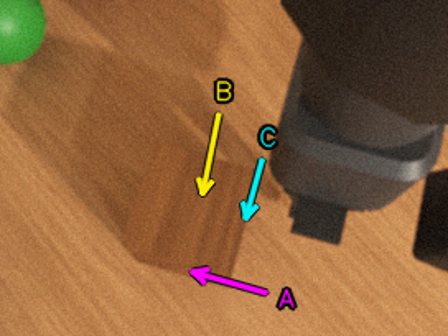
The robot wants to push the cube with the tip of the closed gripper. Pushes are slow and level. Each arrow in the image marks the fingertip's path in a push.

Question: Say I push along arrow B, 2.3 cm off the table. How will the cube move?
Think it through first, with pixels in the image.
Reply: The push goes from (218, 114) to (202, 193).
In the image, it goes mostly down.
The center of mass is at (194, 220).
The push's line passes through the center of mass.
Pushing down, through the center of mass, slides it with almost no turn.
Answer: It slides along with almost no turn.
